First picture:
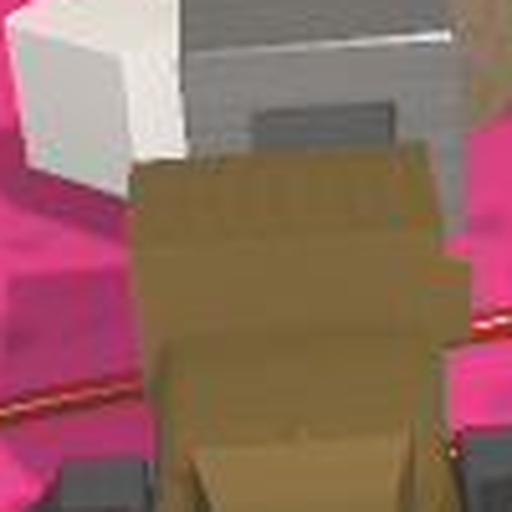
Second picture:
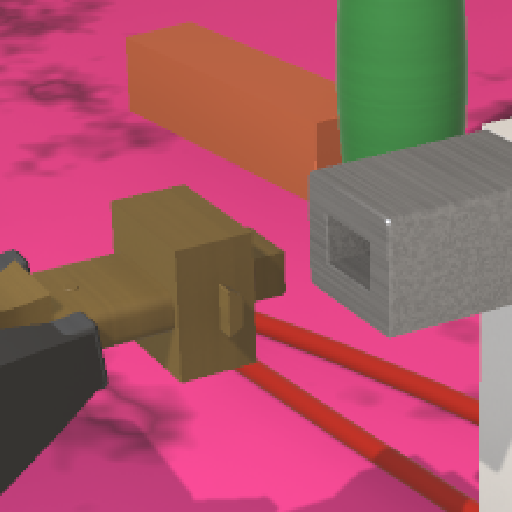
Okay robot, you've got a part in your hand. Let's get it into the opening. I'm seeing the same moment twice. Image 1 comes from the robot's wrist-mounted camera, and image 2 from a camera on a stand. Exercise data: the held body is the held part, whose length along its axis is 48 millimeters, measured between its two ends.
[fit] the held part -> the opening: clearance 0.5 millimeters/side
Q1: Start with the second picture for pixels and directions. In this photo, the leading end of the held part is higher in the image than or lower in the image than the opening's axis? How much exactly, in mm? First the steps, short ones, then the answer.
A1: Tip at (268, 259), opening at (347, 253)
Gap along the axis ≈ 10.9 mm
Pushed straight in, it lands at (333, 242)
Its miss has a component of 13.7 px toward the top of the picture
Scale that way ≈ 6.93 px/mm
Offset = 13.7 / 6.93 = 2.0 mm
=> 2.0 mm higher
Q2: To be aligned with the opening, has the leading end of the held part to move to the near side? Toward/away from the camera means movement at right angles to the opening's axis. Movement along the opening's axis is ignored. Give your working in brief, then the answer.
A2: The second picture: tip at (268, 259), opening at (347, 253)
The first picture: tip at (282, 219), opening at (325, 151)
Let g be the gap along the axis, d the offset away from the second picture's camera, and s the offset downward in the second picture
s ≈ -2.0 mm
In the second picture it looks 11.2 mm out along the axis: 0.88 g + 0.47 d = 11.2
In the first picture it looks -3.9 mm across the axis (right is positive): -0.91 d + 0.41 s = -3.9
Solving: g = 10.9 mm, d = 3.4 mm
=> Yes
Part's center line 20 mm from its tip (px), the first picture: (294, 368)
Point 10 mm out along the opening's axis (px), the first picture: (333, 211)
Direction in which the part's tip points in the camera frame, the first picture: [-0.05, -0.60, 0.80]
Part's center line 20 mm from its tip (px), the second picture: (142, 291)
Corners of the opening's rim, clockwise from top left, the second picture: (326, 215), (368, 243), (369, 292), (327, 263)
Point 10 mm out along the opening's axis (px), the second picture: (286, 268)
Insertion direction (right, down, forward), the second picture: [0.90, -0.19, 0.38]
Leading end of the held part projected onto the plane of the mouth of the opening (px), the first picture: (277, 152)
